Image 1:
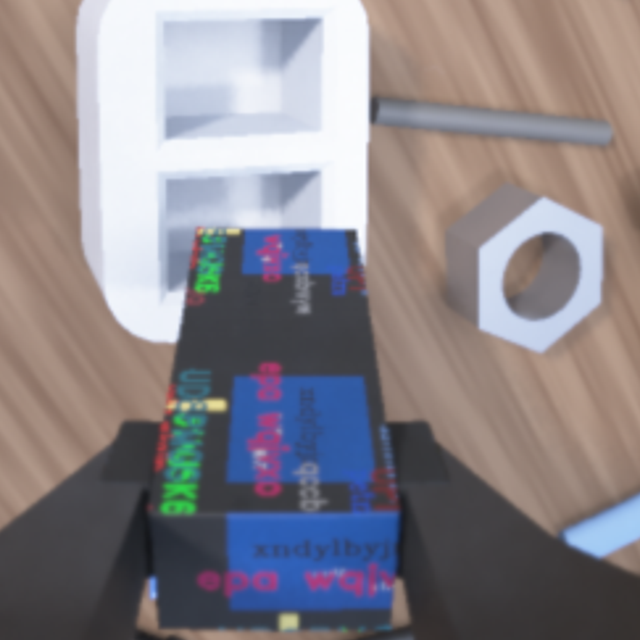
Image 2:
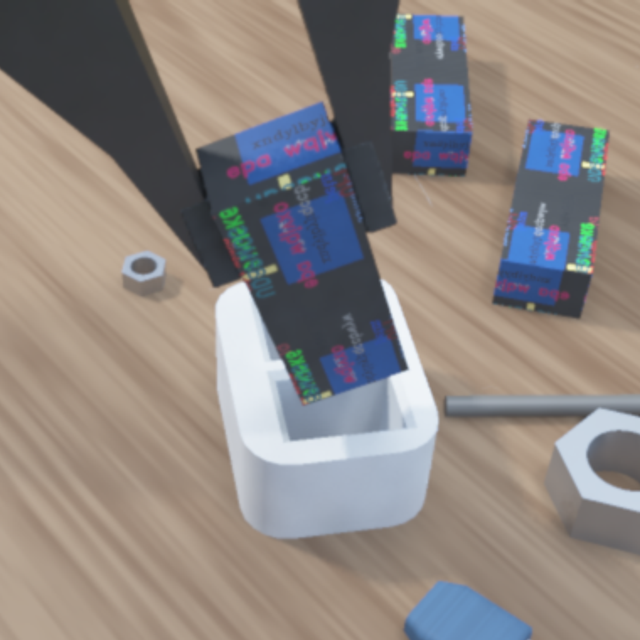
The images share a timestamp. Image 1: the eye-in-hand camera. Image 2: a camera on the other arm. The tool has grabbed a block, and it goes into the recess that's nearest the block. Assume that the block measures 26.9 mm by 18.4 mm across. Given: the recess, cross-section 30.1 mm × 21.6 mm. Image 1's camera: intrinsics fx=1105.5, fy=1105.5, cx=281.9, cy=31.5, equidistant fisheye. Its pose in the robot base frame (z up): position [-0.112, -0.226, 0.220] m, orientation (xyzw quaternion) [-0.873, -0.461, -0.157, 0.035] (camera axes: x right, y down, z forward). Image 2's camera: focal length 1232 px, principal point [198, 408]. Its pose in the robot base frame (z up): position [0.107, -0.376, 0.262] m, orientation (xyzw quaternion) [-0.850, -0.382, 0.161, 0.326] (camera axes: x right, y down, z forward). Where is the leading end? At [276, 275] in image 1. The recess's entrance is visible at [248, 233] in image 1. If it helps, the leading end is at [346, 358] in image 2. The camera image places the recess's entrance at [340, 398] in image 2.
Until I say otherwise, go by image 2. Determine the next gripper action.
Swing the block's rear end 14° right and 14° to the far side, pivoting on its leading end. Shift the block 0.27 cm to the far side. Then guide it straight in.

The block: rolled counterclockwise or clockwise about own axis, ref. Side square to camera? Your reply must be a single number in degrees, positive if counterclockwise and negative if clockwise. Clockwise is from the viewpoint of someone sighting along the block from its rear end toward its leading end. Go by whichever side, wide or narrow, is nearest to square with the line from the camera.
-3
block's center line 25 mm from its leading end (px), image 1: [276, 350]
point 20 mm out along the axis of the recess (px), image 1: [281, 264]
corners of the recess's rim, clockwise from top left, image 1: [167, 182], [326, 171], [324, 281], [170, 295]
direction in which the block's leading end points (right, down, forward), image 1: [0.00, -0.25, 0.97]
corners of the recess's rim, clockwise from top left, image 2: [275, 375], [388, 362], [408, 423], [290, 436]
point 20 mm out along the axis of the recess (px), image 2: [345, 342]
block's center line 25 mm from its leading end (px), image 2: [324, 301]
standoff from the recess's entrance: 1.74 cm
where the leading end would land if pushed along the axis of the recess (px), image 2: [342, 406]
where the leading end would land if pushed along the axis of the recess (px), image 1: [248, 248]
